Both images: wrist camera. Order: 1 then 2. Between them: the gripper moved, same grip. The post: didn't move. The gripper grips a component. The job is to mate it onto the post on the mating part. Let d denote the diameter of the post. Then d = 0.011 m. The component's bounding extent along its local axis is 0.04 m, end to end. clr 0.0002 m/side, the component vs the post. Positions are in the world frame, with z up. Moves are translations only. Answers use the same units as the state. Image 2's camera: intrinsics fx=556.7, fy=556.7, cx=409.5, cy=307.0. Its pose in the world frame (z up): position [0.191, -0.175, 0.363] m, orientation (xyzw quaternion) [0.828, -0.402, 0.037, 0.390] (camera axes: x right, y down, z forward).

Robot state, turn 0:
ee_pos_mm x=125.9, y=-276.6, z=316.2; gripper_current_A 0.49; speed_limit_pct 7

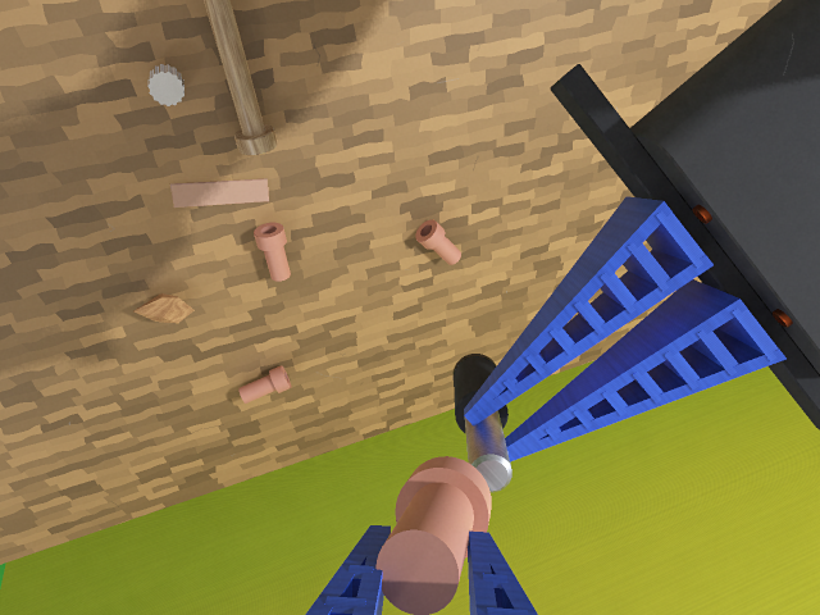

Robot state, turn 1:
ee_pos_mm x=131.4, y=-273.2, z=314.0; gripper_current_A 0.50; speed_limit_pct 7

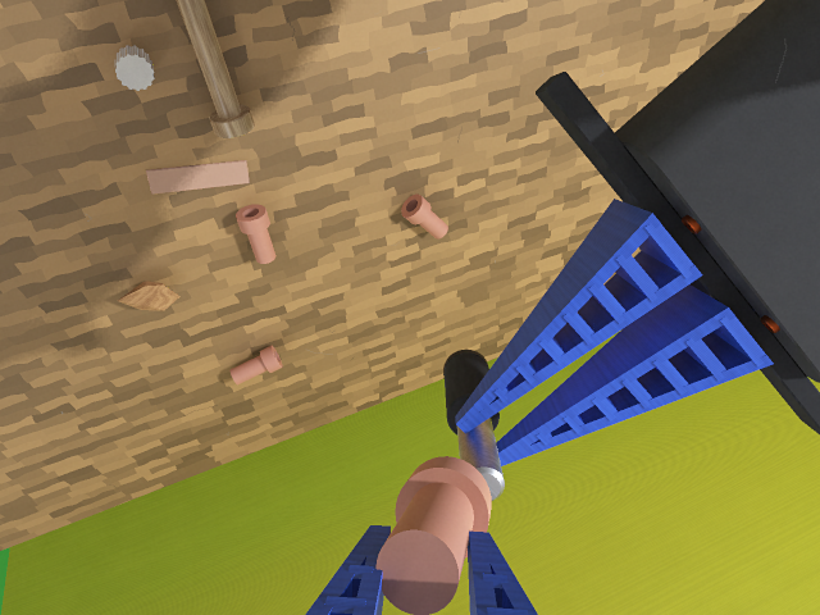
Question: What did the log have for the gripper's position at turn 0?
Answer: x=125.9, y=-276.6, z=316.2
